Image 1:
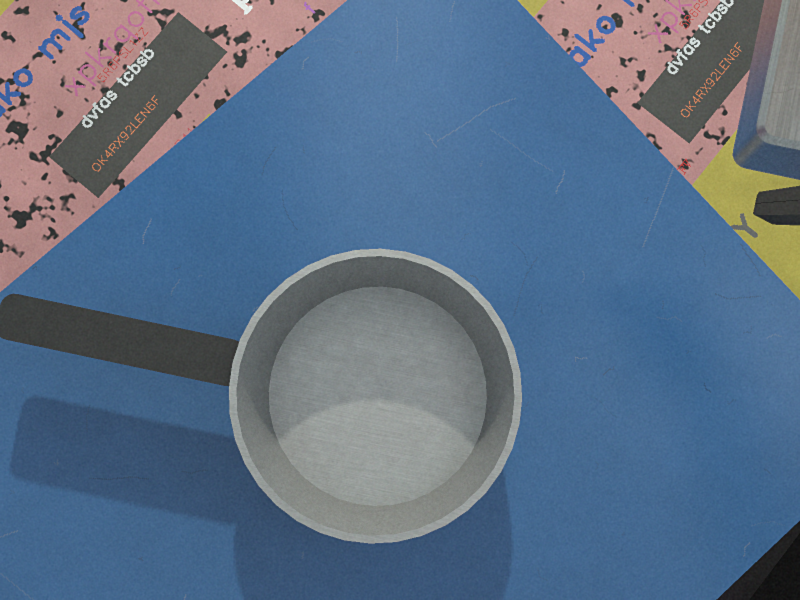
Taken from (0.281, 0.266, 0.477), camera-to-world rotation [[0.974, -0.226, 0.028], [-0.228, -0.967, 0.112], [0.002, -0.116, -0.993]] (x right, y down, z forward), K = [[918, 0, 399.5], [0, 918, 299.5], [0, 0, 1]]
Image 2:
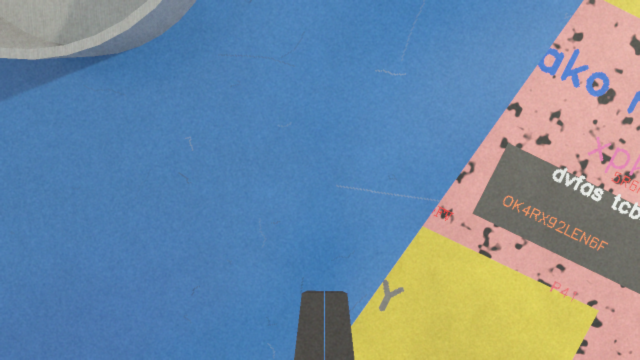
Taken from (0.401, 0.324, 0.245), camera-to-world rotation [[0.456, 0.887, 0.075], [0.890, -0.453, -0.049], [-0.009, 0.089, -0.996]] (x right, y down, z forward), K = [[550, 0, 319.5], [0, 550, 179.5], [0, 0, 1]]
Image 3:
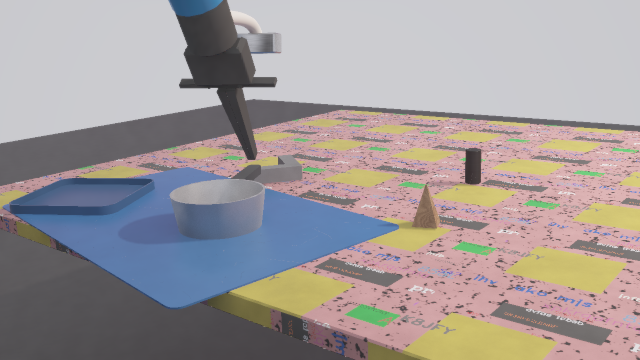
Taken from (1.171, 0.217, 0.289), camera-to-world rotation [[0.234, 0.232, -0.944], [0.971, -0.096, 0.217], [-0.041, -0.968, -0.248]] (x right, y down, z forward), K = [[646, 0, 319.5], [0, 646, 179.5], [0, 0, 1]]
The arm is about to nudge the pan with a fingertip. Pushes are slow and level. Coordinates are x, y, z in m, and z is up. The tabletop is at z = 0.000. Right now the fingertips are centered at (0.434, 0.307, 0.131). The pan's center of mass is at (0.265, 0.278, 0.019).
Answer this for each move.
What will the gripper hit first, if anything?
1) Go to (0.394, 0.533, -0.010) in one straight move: The table
